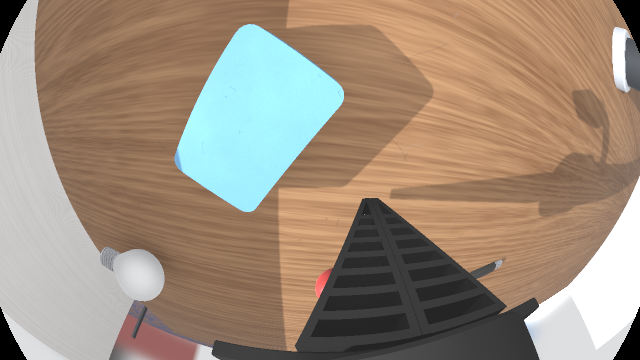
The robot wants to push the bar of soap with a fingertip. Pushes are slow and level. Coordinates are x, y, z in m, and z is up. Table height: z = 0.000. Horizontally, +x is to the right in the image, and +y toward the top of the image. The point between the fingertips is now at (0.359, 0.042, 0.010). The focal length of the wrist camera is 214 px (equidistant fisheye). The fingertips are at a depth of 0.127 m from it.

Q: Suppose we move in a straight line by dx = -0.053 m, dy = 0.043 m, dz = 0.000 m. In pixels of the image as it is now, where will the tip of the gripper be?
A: (274, 135)

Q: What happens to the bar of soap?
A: It slides along with almost no turn.

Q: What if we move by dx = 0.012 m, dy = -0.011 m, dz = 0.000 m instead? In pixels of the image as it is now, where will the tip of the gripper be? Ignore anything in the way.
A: (385, 216)

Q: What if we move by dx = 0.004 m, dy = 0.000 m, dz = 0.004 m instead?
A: (377, 206)
